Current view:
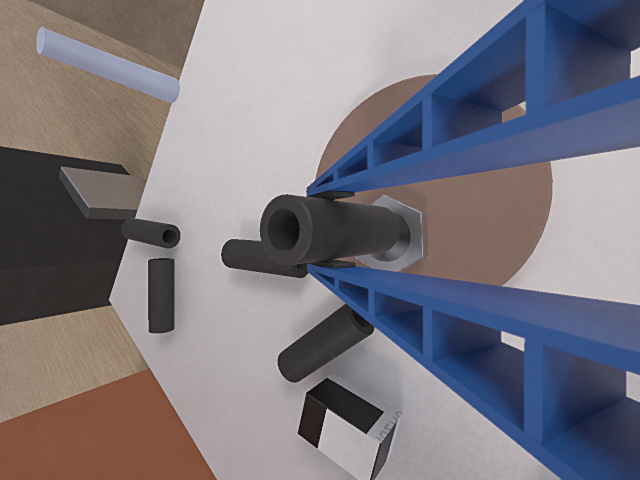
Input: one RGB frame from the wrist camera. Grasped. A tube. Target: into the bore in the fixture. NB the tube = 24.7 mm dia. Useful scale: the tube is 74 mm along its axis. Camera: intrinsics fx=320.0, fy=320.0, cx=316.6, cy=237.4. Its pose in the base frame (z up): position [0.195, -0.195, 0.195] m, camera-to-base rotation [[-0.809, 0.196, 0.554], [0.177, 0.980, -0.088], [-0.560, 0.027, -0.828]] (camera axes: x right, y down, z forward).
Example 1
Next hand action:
Swing the tube's rear end 2° closer to the camera, pivoting on its tip. Move the tube 3.8 mm down in the image. Then slide it straight in.
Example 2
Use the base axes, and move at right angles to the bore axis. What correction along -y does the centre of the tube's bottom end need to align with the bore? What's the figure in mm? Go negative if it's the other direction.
-3.8
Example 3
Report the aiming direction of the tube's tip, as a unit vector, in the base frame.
[-0.04, 0.01, -1.00]
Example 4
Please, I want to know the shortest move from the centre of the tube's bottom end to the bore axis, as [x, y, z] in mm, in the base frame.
[0.0, 3.8, 0.0]
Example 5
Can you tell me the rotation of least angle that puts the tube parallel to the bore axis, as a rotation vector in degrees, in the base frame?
[-1, -2, 0]
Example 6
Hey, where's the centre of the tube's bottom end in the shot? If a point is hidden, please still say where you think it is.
(377, 229)
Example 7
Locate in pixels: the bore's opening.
(385, 236)
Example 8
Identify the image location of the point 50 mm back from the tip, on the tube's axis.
(322, 229)
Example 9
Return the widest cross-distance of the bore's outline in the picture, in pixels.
51 px
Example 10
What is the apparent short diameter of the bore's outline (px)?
48 px
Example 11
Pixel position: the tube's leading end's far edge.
(357, 230)
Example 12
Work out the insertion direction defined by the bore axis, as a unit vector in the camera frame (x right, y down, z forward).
[0.56, -0.03, 0.83]
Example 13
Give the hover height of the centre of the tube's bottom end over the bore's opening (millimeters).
8.6 mm
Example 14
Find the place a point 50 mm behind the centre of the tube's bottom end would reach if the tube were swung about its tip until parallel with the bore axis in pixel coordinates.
(327, 230)
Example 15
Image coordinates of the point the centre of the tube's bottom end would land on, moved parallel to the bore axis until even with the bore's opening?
(384, 229)
